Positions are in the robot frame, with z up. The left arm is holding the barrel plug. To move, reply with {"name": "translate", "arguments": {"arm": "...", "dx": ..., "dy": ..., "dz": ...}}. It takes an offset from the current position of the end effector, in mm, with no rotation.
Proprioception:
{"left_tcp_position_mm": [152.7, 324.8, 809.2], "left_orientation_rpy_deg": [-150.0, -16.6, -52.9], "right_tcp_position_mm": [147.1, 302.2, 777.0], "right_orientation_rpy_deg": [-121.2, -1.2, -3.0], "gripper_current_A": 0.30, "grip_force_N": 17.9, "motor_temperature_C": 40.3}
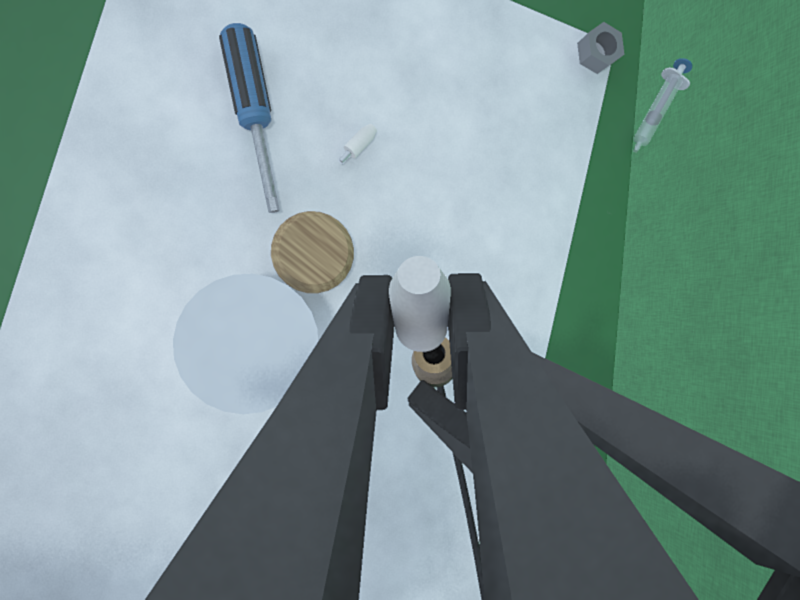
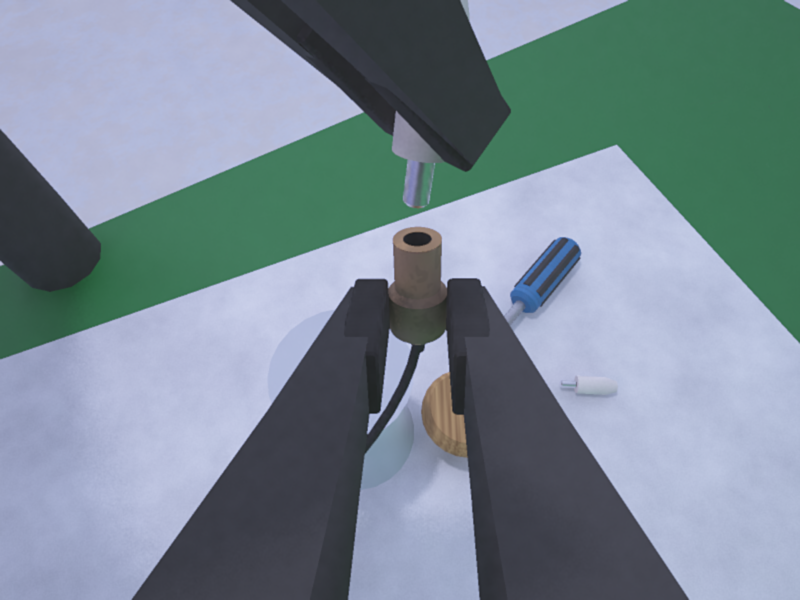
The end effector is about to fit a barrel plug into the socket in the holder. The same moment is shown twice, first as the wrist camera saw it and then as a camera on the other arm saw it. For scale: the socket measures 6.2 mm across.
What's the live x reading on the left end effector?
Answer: 152.7 mm
